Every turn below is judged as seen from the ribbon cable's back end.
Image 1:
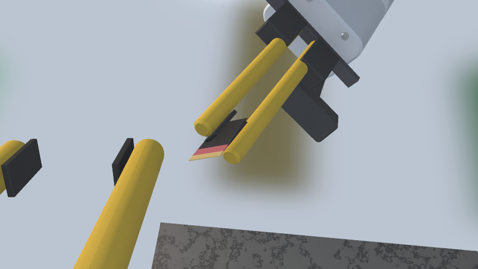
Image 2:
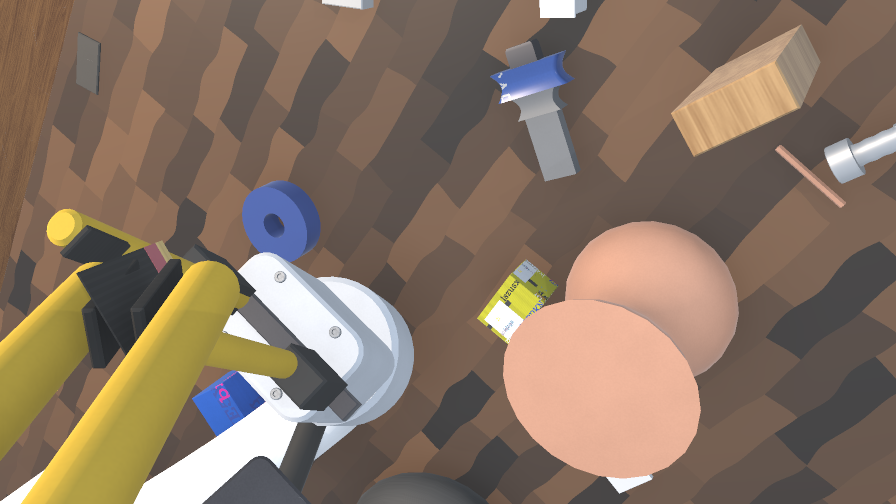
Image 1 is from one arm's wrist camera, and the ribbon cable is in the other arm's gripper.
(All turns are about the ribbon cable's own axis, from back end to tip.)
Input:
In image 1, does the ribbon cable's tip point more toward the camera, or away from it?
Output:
Toward

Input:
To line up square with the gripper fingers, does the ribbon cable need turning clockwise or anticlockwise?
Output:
Clockwise

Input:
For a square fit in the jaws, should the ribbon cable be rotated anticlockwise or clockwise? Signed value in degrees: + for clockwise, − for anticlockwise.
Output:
27
